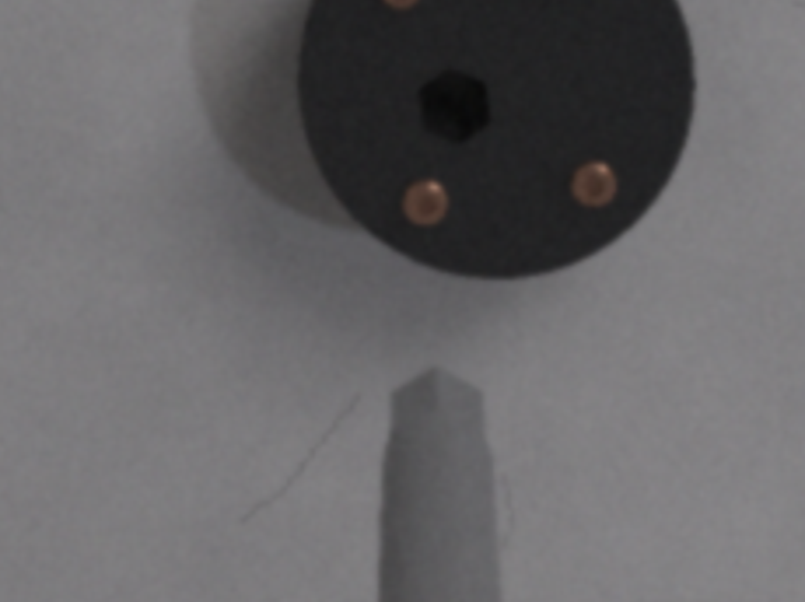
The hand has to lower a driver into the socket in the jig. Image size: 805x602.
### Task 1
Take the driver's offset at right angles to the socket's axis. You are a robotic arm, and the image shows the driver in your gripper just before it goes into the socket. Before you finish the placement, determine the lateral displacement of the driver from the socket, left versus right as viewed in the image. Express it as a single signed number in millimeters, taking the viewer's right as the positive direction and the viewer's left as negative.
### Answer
-2.7 mm

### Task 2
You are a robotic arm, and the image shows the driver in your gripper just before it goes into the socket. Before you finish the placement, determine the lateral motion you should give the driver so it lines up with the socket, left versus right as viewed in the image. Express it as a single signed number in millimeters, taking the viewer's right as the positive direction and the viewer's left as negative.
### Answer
+2.7 mm

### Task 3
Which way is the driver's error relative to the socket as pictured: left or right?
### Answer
Left

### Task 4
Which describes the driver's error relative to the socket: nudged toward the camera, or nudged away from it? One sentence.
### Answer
It's nudged away from the camera.

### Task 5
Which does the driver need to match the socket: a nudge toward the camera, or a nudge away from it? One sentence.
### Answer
It needs a nudge toward the camera.

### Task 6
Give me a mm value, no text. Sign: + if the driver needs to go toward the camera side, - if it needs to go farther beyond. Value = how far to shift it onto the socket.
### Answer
1.3

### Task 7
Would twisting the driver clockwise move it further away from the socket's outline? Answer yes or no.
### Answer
Yes

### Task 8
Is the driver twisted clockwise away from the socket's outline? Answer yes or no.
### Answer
Yes

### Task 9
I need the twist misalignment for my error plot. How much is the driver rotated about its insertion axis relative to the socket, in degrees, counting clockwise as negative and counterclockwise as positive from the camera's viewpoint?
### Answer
-6°
